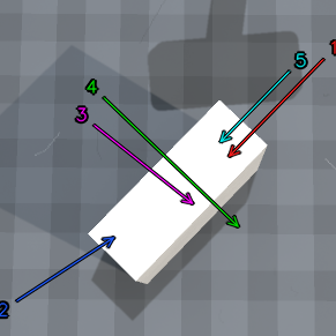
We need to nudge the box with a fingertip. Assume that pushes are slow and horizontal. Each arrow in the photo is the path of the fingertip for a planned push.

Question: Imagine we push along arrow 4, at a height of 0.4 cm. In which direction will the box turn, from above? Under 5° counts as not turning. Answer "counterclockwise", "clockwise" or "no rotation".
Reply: clockwise
